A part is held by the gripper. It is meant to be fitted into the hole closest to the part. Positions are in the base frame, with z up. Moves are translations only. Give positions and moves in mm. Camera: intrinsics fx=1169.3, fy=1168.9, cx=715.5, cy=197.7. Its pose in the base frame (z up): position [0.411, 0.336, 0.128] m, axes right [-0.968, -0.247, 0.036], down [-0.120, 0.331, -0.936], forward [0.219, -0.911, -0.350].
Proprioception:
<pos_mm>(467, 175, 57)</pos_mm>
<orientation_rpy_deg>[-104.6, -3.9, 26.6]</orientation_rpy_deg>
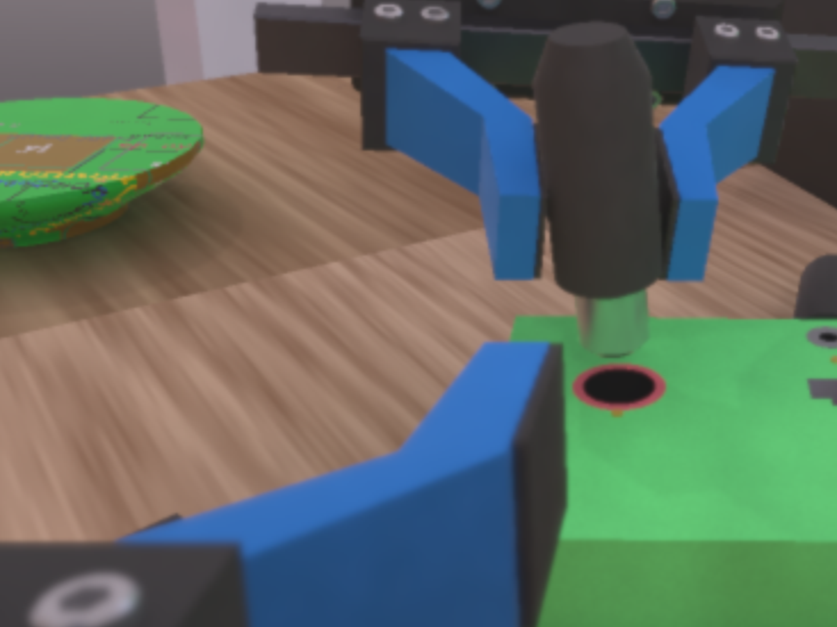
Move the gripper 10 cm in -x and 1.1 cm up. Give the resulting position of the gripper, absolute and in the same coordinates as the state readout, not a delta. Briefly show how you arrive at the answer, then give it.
Now at (467, 175, 57)
Move by (-100, 0, 11)
x: 467 - 100 = 367
y: 175 + 0 = 175
z: 57 + 11 = 68
Final answer: (367, 175, 68)
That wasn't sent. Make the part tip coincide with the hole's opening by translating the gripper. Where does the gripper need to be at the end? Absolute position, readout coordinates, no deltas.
(466, 176, 50)
